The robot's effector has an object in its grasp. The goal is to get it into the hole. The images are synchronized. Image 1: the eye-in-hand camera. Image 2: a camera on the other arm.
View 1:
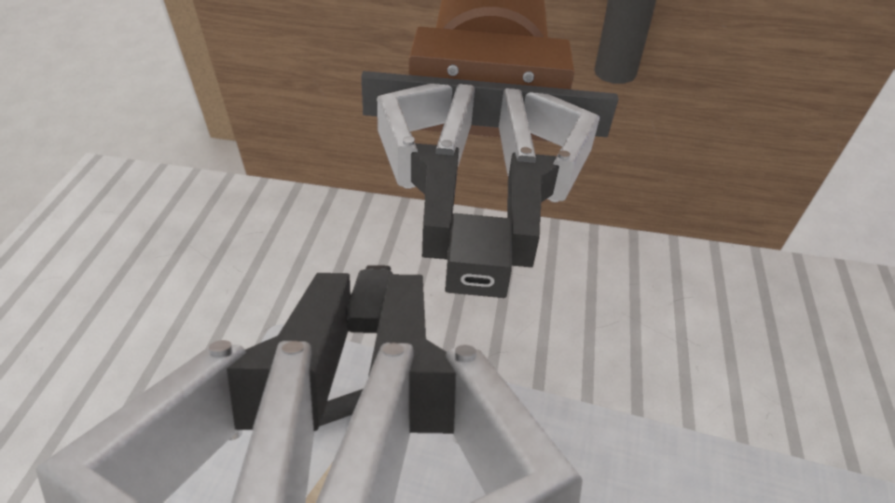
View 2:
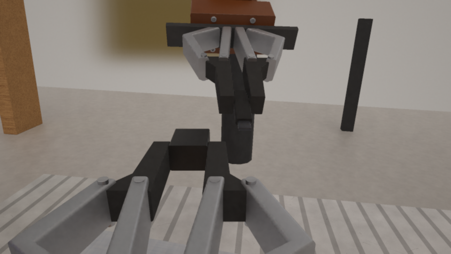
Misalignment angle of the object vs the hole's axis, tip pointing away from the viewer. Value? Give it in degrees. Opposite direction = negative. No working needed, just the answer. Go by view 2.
+22.0

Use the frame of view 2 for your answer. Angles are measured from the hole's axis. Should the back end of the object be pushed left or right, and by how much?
Right, 4.1°

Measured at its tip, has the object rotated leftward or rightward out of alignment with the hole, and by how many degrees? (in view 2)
Rightward, 4.1°

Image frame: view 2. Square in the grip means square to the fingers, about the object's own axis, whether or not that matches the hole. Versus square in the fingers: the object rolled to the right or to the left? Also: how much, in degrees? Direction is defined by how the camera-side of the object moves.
0.0°

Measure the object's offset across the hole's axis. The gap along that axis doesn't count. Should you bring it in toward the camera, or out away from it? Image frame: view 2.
Out away from it

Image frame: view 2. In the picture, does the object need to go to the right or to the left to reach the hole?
It needs to go to the left.

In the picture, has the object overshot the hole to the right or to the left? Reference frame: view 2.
It has overshot to the right.

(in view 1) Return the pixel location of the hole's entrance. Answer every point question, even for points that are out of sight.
[477, 280]

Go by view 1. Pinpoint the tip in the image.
[378, 268]

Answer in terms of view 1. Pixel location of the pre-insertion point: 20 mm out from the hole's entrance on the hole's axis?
[474, 328]

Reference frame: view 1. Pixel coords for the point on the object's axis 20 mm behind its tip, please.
[371, 296]

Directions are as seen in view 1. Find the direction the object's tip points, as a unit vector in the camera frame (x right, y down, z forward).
[0.00, -0.38, 0.93]

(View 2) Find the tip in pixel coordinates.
[244, 129]

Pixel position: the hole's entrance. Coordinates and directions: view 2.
[192, 140]

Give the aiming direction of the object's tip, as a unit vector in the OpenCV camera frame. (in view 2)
[0.05, 0.69, -0.72]

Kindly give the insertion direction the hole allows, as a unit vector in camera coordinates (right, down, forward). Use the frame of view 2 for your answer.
[0.00, 0.37, -0.93]

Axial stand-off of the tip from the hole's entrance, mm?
3.8 mm

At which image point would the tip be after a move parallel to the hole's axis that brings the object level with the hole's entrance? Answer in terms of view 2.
[245, 132]

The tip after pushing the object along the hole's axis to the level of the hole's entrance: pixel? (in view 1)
[380, 259]

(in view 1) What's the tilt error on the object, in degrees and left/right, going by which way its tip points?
1.6° left
